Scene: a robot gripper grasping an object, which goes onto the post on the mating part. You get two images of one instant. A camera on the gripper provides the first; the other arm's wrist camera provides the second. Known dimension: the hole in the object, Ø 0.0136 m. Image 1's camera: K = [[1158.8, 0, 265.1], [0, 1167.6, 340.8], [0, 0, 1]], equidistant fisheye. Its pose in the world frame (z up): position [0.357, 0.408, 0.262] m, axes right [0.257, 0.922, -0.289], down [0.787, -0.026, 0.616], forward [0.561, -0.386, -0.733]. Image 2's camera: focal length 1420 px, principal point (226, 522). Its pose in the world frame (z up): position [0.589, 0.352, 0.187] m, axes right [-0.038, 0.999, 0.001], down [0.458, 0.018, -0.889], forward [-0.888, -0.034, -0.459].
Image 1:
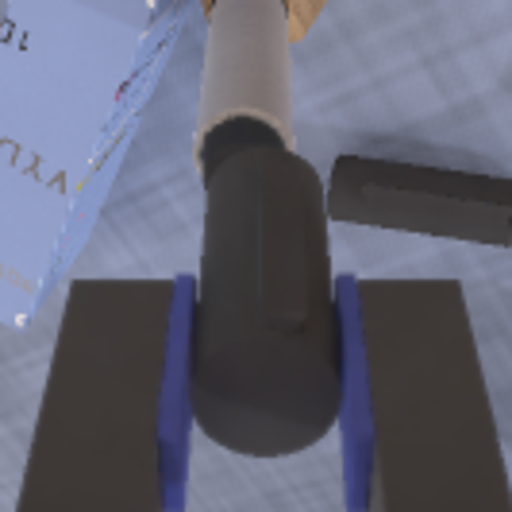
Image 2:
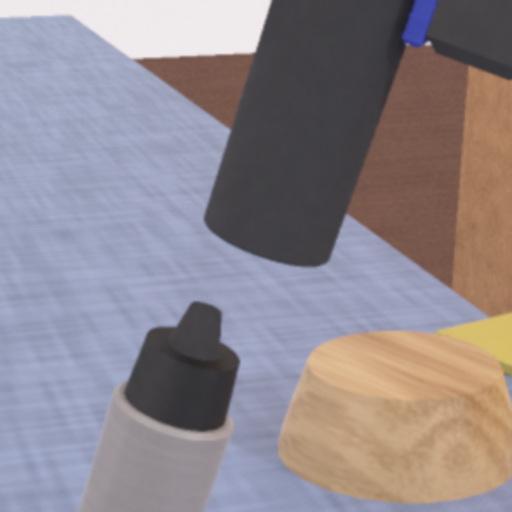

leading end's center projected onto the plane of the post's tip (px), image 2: (242, 309)
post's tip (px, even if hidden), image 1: (242, 196)
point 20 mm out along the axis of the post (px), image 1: (239, 273)
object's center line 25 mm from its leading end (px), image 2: (338, 25)
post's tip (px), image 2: (206, 308)
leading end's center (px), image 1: (265, 198)
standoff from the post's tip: 8.9 mm

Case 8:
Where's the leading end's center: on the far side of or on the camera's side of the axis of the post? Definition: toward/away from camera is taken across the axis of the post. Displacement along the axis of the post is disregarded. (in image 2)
far side

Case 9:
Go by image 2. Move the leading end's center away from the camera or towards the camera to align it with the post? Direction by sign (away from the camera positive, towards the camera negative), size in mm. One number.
-3.8

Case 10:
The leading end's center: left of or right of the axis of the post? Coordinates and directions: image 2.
right

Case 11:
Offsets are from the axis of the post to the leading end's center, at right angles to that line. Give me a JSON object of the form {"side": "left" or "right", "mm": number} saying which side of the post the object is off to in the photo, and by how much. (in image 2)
{"side": "right", "mm": 4.1}
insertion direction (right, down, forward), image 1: [0.00, -0.58, 0.81]
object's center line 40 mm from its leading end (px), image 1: (265, 386)
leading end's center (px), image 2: (266, 240)
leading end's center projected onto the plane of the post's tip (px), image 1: (265, 167)
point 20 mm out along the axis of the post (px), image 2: (259, 143)

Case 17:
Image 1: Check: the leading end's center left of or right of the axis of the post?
right

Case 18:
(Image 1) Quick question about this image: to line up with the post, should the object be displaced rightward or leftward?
It should be displaced leftward.

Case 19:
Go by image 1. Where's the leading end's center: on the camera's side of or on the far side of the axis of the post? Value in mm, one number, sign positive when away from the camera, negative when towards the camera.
-4.6
